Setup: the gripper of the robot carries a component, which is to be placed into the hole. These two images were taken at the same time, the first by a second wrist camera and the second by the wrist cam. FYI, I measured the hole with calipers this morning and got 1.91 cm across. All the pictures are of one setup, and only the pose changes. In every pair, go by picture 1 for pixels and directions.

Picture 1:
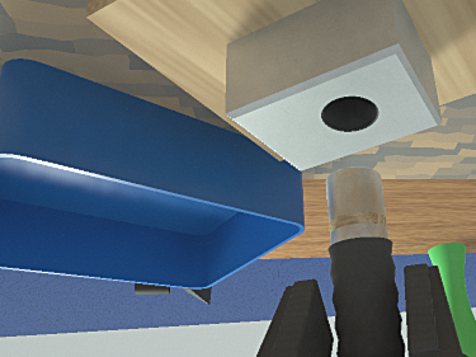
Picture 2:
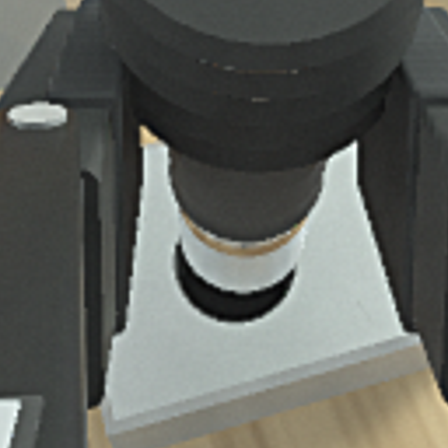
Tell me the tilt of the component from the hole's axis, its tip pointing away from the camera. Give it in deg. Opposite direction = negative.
-4
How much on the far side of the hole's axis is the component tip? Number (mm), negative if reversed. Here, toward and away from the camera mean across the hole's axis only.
-2.8
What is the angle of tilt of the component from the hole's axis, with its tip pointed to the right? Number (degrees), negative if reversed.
0
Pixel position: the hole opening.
(350, 115)

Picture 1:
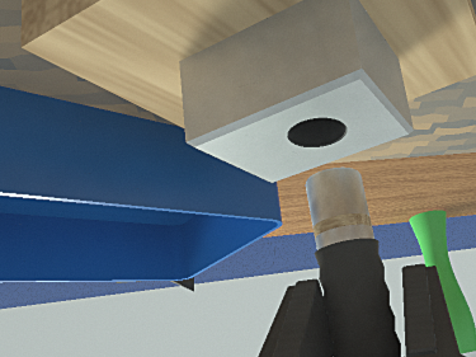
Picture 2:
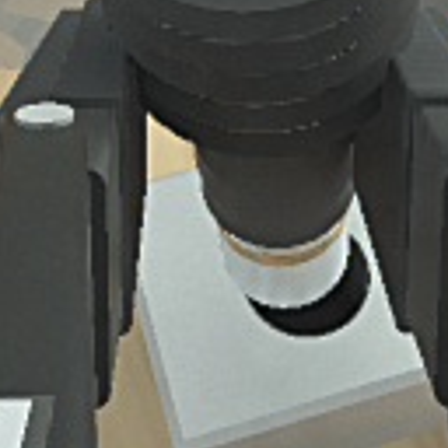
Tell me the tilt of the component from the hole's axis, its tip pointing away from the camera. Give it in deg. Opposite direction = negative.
-1
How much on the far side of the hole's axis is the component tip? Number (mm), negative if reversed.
-3.9
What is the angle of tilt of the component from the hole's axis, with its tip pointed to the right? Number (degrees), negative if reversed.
-2
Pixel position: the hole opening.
(317, 133)

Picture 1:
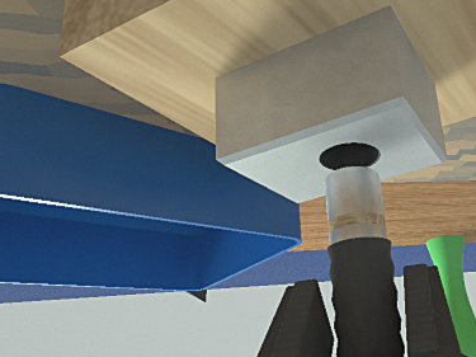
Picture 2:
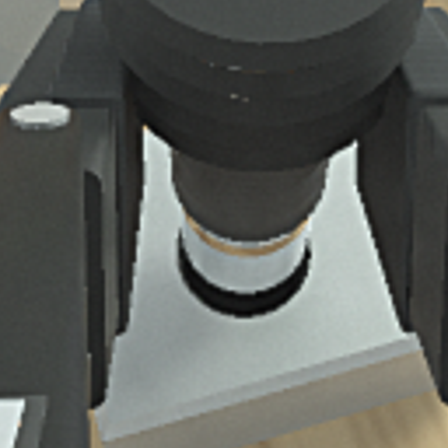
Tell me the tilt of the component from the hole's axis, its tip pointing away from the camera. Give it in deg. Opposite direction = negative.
0
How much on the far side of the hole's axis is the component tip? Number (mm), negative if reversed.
0.1
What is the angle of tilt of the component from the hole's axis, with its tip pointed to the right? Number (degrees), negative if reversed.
0
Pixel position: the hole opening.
(350, 157)

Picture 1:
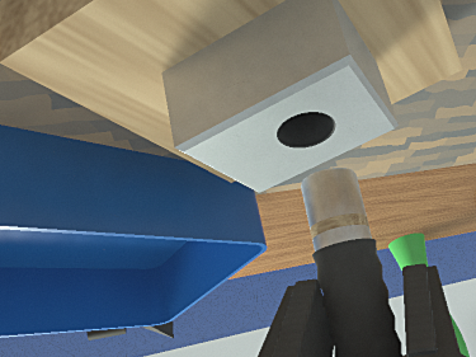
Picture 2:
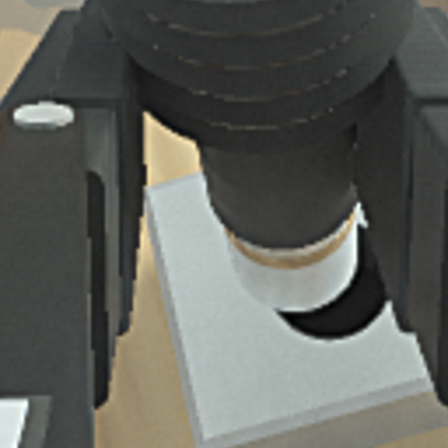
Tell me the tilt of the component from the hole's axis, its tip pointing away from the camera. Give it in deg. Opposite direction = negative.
-7
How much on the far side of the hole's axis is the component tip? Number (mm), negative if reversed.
-3.5
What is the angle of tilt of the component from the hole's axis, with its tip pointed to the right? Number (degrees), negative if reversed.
3
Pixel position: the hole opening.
(306, 130)
